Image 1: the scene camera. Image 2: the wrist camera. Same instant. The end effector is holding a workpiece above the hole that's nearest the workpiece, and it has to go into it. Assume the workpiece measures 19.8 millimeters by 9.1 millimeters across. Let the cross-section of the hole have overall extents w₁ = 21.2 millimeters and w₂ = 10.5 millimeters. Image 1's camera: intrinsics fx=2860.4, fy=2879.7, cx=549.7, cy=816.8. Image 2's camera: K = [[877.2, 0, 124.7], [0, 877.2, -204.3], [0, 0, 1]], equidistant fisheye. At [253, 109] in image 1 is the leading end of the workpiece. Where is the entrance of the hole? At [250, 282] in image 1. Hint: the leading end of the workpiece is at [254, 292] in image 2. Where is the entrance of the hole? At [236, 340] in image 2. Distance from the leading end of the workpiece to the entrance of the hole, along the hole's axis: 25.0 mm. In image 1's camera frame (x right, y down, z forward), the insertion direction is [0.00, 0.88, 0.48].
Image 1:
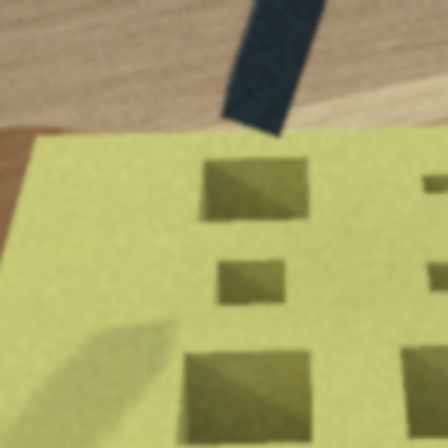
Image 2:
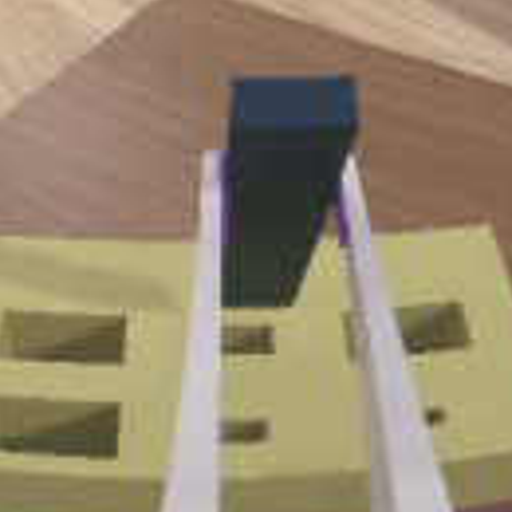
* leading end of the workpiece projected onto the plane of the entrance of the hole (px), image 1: [261, 274]
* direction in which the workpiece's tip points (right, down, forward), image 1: [-0.36, 0.82, 0.44]
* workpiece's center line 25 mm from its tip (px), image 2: [260, 263]
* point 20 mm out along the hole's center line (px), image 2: [240, 299]
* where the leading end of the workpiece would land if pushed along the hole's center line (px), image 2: [248, 344]
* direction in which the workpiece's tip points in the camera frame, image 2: [0.06, 0.75, 0.66]
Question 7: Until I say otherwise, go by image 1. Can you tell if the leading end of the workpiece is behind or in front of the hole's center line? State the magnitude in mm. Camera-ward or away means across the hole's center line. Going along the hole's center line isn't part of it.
3.2 mm behind
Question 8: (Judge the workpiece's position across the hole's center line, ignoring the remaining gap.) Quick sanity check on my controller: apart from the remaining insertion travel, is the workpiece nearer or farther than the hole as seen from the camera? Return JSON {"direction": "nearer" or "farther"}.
{"direction": "farther"}
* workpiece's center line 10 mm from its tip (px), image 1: [274, 45]
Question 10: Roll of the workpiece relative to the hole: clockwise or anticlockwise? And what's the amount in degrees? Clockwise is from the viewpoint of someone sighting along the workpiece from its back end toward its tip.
1.6° clockwise
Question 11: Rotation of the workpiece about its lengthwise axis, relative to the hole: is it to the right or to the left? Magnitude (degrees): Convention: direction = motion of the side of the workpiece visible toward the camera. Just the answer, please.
1.6° left
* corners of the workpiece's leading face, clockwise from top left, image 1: [226, 80], [284, 102], [280, 139], [219, 117]
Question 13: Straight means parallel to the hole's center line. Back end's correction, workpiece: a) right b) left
b
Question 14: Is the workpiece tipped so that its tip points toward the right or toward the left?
Its tip points toward the left.
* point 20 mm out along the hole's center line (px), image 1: [243, 149]
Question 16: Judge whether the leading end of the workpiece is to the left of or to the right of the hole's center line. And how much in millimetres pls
1.7 mm right
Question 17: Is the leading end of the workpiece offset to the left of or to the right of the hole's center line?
right
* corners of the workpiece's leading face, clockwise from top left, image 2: [216, 276], [292, 275], [292, 307], [215, 308]
